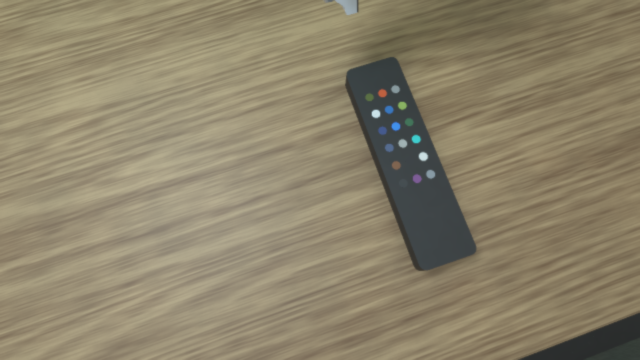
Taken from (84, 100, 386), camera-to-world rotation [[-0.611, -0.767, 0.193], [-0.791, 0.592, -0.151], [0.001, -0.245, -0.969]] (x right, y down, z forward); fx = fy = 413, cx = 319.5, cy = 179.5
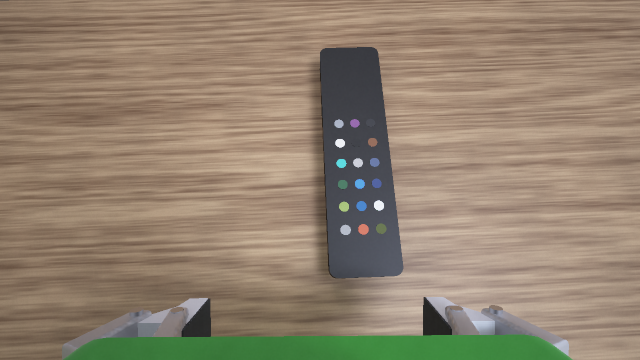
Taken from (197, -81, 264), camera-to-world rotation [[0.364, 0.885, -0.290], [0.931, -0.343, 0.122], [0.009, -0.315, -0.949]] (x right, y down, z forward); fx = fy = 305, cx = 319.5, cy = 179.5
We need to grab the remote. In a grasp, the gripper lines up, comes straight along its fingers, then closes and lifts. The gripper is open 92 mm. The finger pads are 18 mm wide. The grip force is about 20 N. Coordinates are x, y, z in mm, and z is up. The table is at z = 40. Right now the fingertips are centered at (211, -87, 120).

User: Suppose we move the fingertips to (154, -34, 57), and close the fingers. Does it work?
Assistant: Yes
